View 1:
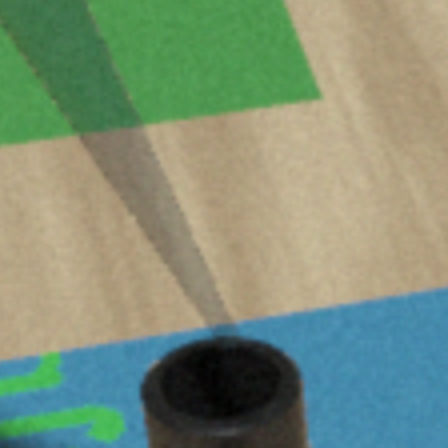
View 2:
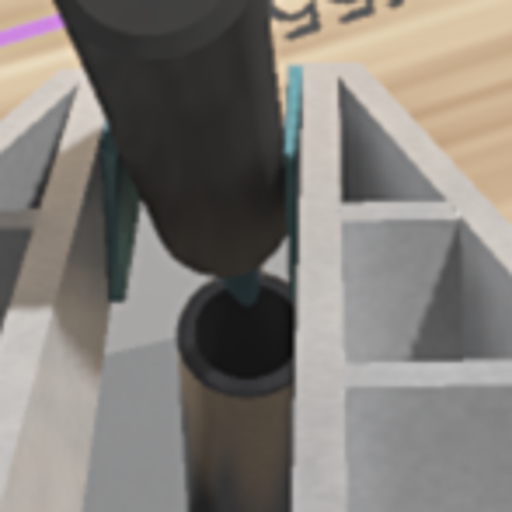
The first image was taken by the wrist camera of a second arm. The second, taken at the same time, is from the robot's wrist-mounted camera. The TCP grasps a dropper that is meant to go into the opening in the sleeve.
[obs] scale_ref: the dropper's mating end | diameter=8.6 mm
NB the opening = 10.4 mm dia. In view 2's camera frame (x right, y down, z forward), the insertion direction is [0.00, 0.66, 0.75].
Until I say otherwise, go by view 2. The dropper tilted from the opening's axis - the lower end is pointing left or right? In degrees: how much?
right, 2°
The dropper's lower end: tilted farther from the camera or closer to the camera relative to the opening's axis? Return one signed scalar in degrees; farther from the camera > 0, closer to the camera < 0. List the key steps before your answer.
If it were straight, the dropper would be seen about 30° from end-on
It's seen about 9° from end-on
Its upper end leans 30 - 9 = 21° closer to the camera, so its lower end points farther from the camera
Answer: 21
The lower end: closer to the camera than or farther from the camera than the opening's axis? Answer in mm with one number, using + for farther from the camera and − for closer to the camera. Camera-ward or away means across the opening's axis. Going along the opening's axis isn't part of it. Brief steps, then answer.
View 2: lower end at (247, 296), opening at (247, 330)
View 1: lower end at (231, 342), opening at (221, 382)
Let g be the gap along the axis, d the offset away from view 2's camera, and s the offset to the right in view 2
s ≈ 0.1 mm
In view 2 it looks 3.2 mm out along the axis: 0.48 g + 0.88 d = 3.2
In view 1 it looks 3.2 mm out along the axis: 0.79 g - 0.14 d - 0.59 s = 3.2
Solving: g = 4.3 mm, d = 1.3 mm
Answer: 1.3
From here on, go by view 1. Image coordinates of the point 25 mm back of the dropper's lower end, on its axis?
(89, 91)
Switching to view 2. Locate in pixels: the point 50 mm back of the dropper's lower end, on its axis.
(220, 198)
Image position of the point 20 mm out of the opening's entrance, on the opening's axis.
(246, 221)
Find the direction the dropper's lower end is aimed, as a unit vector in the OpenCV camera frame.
[0.03, 0.34, 0.94]
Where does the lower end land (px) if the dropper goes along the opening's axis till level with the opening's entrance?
(248, 319)
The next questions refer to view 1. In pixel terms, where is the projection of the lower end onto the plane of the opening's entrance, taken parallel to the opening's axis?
(235, 383)
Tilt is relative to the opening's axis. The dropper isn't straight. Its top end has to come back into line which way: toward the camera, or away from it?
toward
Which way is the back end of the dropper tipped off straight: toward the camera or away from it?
The back end is tipped away from the camera.
